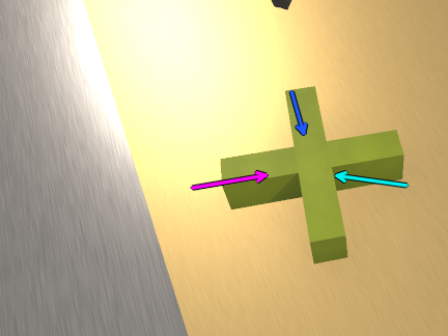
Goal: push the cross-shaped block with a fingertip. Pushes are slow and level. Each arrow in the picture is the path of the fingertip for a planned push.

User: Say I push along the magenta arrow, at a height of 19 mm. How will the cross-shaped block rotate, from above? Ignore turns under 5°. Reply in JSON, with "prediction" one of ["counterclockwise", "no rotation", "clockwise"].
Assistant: {"prediction": "no rotation"}
